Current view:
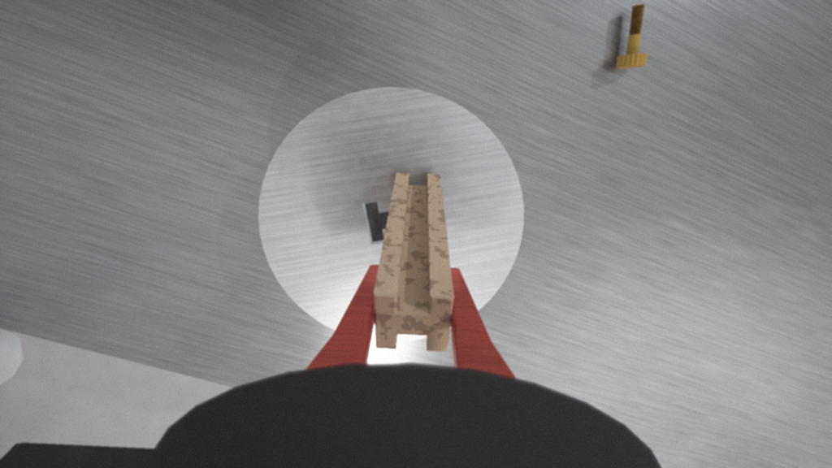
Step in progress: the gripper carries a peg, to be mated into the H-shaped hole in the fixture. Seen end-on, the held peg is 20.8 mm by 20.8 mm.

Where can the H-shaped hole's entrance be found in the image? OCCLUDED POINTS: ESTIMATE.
(388,220)

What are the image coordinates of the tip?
(417,193)

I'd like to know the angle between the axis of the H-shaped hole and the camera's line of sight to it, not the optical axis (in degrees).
16 degrees

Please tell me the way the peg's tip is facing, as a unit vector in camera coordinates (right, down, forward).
[0.03, -0.51, 0.86]

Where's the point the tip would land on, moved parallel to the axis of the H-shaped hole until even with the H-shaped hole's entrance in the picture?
(416,190)

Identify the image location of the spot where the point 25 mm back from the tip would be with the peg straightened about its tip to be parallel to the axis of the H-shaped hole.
(422,205)

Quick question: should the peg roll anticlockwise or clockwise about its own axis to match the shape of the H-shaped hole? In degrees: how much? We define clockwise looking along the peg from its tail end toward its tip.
Anticlockwise, 10 degrees

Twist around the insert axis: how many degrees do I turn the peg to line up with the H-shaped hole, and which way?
10°, counterclockwise

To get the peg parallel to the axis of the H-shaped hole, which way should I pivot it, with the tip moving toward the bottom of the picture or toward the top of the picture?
Down

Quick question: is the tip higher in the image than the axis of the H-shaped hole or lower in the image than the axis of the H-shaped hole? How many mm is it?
Higher, 15.8 mm

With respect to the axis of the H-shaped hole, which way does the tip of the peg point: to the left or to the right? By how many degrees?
Right, 5 degrees

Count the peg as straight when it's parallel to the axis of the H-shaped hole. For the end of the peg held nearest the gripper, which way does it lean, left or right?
left

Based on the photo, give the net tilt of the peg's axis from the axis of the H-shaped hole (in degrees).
14 degrees
